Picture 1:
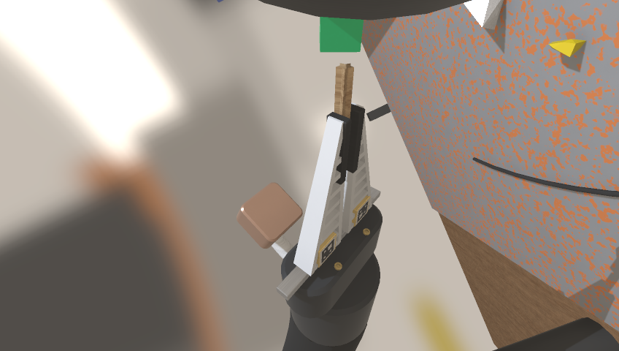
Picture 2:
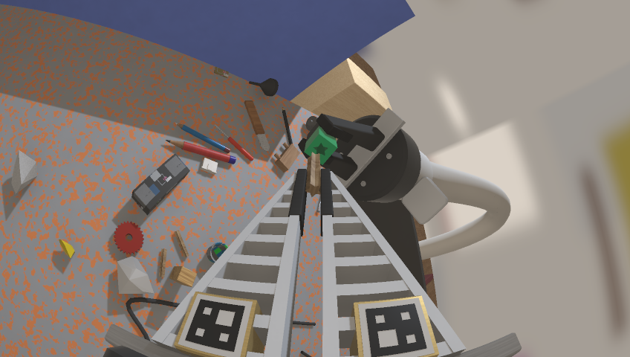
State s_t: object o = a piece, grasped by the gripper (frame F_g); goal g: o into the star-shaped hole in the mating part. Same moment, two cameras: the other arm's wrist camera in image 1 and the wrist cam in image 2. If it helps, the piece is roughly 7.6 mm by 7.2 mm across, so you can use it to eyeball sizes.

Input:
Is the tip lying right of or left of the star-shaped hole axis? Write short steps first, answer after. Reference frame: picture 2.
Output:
Tip at x=314, y=157, star-shaped hole at x=320, y=149
Gap along the axis ≈ 9.0 mm
Pushed straight in, it lands at x=314, y=151
Its miss has a component of 5.9 px left
Scale that way ≈ 1.61 px/mm
Offset = 5.9 / 1.61 = 3.7 mm
Final answer: Left
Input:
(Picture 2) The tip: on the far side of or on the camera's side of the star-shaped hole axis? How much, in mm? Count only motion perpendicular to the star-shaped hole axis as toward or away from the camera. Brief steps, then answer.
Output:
Picture 2: tip at x=314, y=157, star-shaped hole at x=320, y=149
Picture 1: tip at x=345, y=65, star-shaped hole at x=338, y=45
Let g be the gap along the axis, d the offset away from picture 2's camera, and s the offset to the right in picture 2
s ≈ -3.6 mm
In picture 2 it looks 4.4 mm out along the axis: 0.36 g + 0.93 d + 0.03 s = 4.4
In picture 1 it looks 7.8 mm out along the axis: 0.95 g + 0.16 d + 0.27 s = 7.8
Solving: g = 9.0 mm, d = 1.4 mm
Final answer: Far side, 1.4 mm
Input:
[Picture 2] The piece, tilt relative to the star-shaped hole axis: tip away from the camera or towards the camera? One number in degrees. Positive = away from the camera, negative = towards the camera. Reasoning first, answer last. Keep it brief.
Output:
If it were straight, the piece would be seen about 23° from end-on
It's seen about 24° from end-on
Its back end leans 24 - 23 = 1° away from the camera, so its tip points towards the camera
Final answer: -1
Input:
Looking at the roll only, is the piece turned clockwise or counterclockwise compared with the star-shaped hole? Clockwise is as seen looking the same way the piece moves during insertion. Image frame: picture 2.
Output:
Counterclockwise
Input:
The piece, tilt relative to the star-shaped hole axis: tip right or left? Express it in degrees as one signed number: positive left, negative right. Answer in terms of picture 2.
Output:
1
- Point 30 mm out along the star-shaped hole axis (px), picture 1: x=335, y=112
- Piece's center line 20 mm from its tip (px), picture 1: x=342, y=109
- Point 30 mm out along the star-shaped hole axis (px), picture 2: x=320, y=171
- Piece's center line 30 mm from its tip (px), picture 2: x=313, y=183
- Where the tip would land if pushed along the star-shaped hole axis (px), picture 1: x=346, y=43
